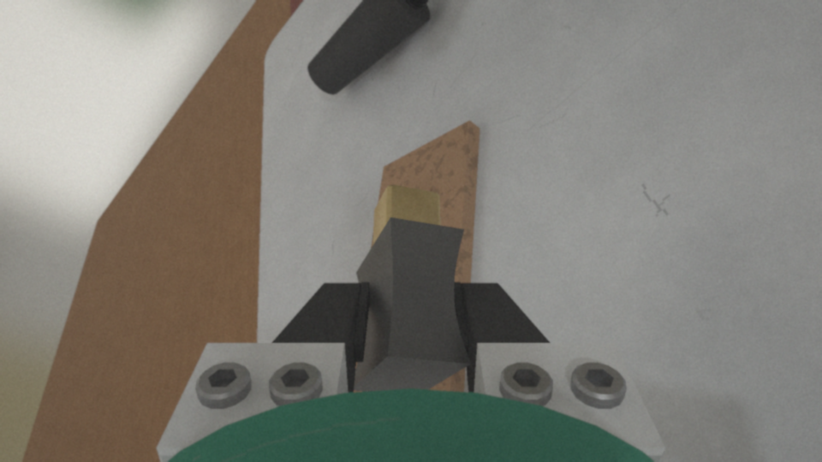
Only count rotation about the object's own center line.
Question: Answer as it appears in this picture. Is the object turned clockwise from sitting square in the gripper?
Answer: yes

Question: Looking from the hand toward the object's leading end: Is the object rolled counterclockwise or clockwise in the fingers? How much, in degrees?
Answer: 18.5° clockwise
